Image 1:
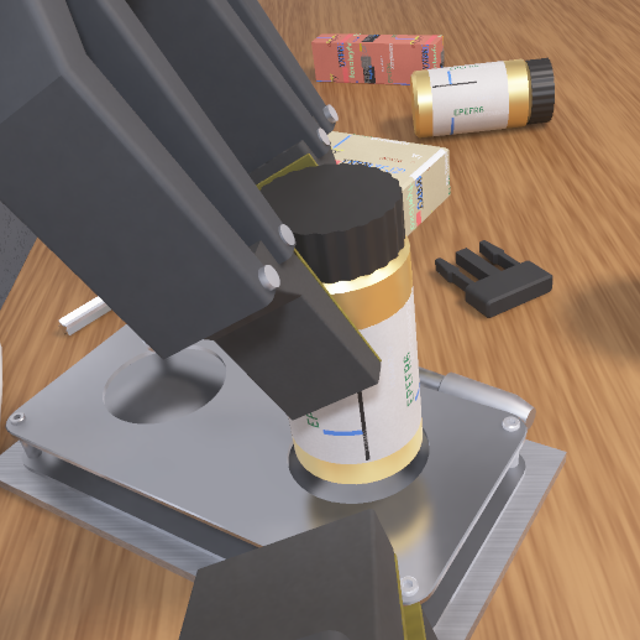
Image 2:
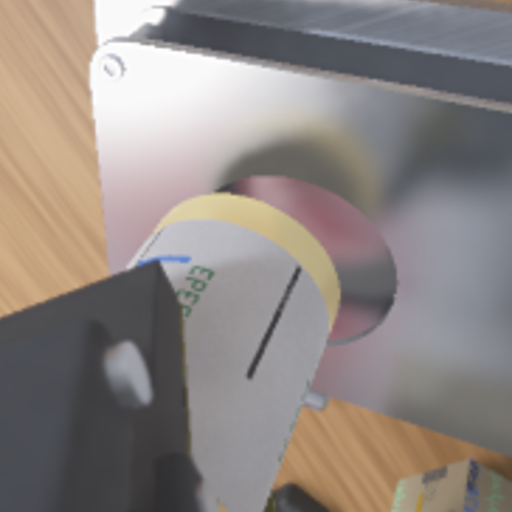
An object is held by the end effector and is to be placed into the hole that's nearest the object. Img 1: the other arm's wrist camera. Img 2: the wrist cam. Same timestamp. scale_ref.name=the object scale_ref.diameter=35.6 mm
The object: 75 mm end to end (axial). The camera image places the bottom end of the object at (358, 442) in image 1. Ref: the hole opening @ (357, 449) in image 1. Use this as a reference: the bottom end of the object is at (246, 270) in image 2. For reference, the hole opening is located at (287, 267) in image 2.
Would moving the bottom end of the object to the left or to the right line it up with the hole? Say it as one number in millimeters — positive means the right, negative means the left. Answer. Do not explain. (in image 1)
-1
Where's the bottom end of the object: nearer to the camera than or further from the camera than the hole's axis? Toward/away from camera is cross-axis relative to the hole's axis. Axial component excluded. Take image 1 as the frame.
Nearer
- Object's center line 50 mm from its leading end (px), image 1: (338, 290)
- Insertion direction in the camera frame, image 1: [0.11, 0.78, 0.62]
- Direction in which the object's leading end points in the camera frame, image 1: [0.11, 0.78, 0.62]
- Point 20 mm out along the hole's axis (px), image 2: (253, 337)
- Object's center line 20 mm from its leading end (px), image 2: (204, 346)
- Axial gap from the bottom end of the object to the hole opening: 10 mm
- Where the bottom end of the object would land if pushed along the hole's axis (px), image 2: (264, 236)
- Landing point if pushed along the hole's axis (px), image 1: (362, 468)
